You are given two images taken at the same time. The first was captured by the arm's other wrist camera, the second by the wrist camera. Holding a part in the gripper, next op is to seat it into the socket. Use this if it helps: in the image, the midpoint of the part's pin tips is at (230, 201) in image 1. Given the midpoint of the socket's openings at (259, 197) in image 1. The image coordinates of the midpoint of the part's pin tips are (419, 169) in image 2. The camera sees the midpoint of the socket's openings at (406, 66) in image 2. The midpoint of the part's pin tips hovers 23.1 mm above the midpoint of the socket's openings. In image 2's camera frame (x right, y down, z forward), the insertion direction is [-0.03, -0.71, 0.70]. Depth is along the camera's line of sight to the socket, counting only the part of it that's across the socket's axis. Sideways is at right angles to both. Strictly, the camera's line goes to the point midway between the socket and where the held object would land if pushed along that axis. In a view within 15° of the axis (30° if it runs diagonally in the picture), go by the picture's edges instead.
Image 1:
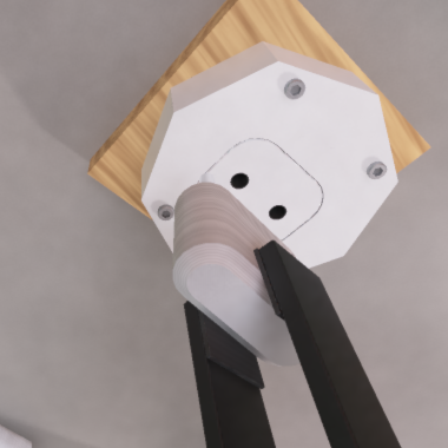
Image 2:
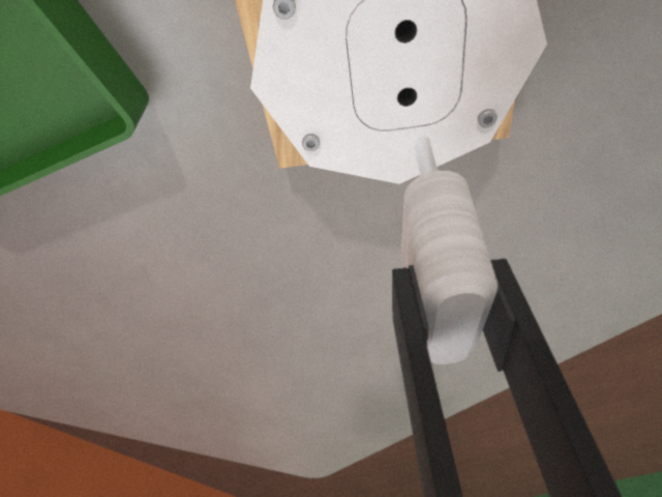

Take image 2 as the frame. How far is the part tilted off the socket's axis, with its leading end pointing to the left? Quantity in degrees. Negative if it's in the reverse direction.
-3
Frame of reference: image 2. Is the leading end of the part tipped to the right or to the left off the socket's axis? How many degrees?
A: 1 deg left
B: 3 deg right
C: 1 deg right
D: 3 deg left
B
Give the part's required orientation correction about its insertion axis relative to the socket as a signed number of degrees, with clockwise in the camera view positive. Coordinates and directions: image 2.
-3°
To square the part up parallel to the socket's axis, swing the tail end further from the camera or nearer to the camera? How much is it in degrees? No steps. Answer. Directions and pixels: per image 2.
Nearer, 6 deg
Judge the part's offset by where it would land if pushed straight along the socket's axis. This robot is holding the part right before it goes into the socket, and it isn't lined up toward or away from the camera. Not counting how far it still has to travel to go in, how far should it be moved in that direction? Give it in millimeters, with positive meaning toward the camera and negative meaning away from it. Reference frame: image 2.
+18.4 mm
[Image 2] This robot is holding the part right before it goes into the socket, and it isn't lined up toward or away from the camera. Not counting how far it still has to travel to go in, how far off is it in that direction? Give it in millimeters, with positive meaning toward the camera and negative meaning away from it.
-18.4 mm
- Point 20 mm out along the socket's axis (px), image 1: (271, 231)
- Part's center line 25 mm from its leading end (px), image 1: (238, 248)
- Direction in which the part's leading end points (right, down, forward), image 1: [0.10, -0.53, 0.84]
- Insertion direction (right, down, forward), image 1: [0.02, -0.60, 0.80]
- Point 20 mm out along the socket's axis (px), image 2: (418, 100)
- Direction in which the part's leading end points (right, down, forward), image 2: [-0.03, -0.79, 0.62]
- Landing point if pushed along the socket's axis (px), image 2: (407, 125)
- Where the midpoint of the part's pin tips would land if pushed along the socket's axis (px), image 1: (219, 163)
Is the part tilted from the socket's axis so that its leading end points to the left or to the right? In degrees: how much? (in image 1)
Right, 2 deg
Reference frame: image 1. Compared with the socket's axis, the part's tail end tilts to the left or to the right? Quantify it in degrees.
Left, 2 deg
